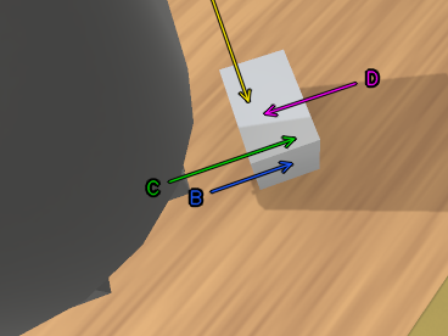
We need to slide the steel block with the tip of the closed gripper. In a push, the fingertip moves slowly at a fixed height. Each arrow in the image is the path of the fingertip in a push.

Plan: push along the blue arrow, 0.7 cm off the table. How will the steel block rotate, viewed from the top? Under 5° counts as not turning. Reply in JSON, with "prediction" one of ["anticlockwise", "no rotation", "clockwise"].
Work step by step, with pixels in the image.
The push goes from (211, 191) to (291, 163).
In the image, it goes mostly right.
The center of mass is at (271, 121). Projected to the push's height, it's at (273, 130).
The push's line passes below the center of mass.
Pushing right, below the center of mass, turns it counterclockwise.
Answer: {"prediction": "anticlockwise"}
